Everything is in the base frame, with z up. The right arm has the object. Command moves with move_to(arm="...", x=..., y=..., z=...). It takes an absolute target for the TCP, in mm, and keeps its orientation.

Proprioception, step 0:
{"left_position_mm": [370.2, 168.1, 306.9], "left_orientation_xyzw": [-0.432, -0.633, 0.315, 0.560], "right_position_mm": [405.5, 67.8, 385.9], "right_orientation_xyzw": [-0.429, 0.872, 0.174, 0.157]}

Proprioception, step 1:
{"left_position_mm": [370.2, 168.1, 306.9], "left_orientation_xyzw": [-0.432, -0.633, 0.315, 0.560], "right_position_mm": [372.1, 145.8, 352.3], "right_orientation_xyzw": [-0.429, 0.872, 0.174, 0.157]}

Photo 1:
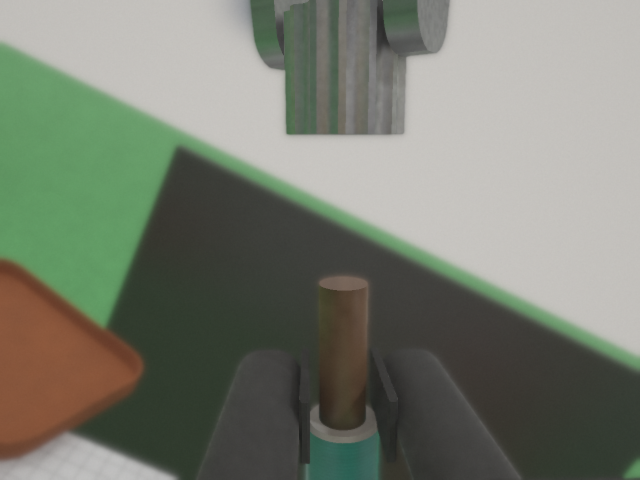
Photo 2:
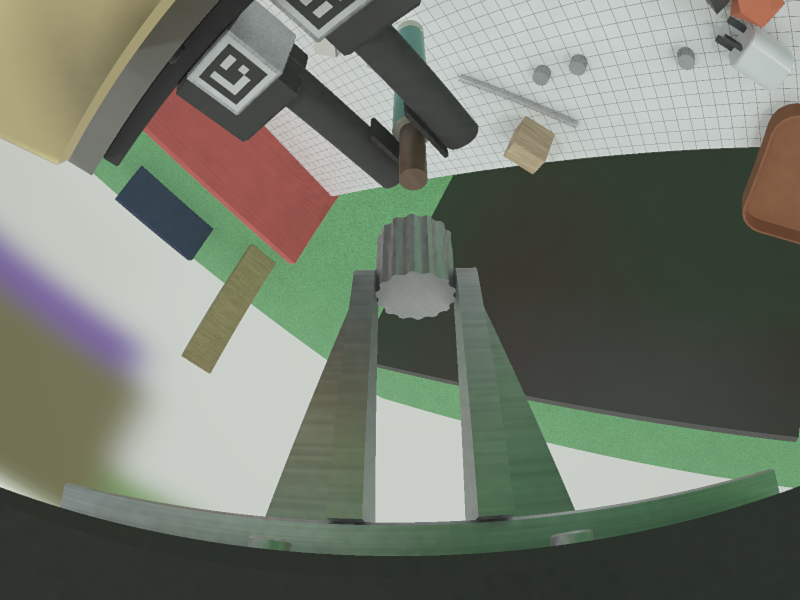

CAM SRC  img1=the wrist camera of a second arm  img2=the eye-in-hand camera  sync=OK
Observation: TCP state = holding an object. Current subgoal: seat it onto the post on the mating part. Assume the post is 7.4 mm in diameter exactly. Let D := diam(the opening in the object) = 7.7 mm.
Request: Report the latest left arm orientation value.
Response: [-0.432, -0.633, 0.315, 0.560]
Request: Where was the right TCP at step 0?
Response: [405.5, 67.8, 385.9]
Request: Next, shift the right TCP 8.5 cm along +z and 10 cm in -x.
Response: move_to(arm="right", x=272.1, y=145.8, z=437.3)
